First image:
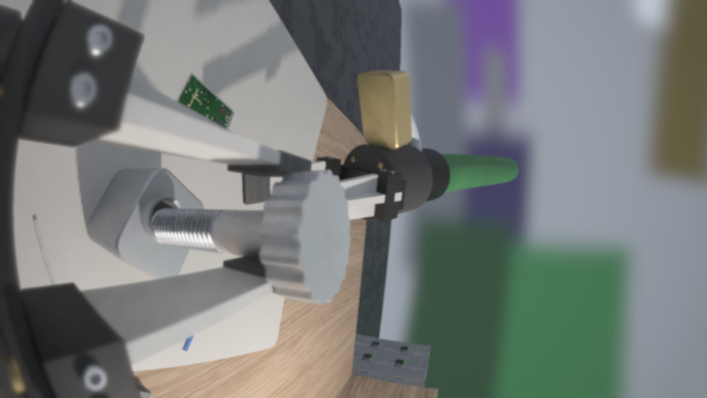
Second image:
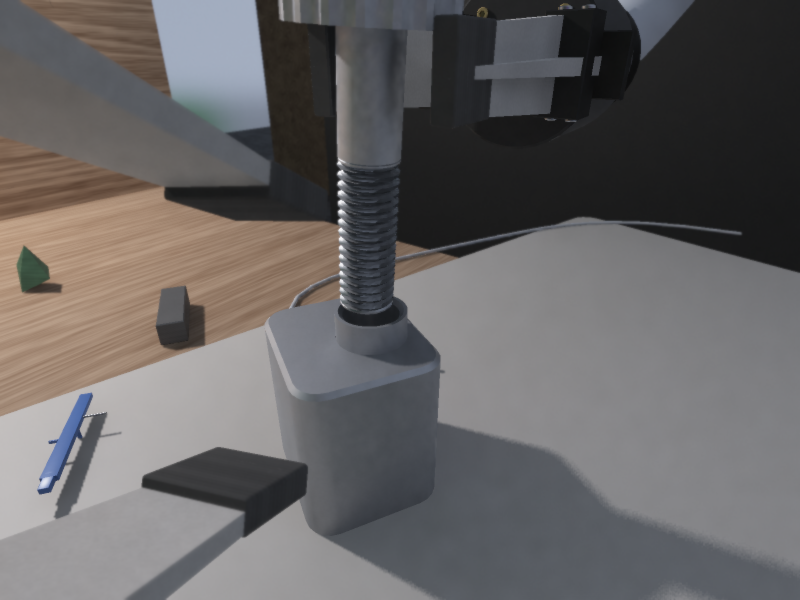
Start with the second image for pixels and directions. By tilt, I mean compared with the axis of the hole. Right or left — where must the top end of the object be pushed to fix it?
It must be pushed to the left.
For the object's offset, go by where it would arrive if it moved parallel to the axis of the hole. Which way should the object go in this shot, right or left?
It should go right.
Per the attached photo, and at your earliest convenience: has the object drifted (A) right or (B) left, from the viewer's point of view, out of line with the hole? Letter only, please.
B
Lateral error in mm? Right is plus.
-1.4 mm
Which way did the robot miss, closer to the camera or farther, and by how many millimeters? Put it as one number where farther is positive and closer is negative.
+4.9 mm
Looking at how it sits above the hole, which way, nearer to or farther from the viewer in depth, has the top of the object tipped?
Toward the viewer
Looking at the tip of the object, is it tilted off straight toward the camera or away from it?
Away
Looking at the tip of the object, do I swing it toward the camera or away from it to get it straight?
Toward
